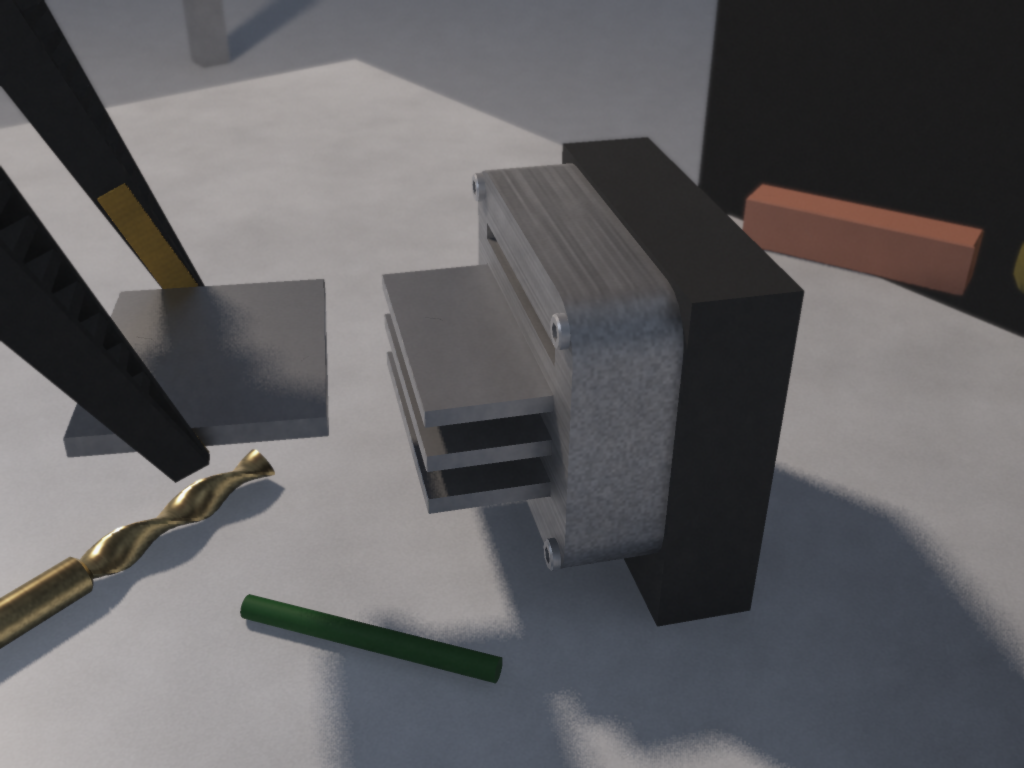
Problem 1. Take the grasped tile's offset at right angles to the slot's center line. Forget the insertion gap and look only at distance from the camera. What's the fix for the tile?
Move it away from the camera.
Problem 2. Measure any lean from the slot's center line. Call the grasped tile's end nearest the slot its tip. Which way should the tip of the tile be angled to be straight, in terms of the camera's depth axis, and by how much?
Away from the camera, 4°
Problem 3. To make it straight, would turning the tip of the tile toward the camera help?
No
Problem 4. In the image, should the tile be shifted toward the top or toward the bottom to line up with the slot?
Toward the top
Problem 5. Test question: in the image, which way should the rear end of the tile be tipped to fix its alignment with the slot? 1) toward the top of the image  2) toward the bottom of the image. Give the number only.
2
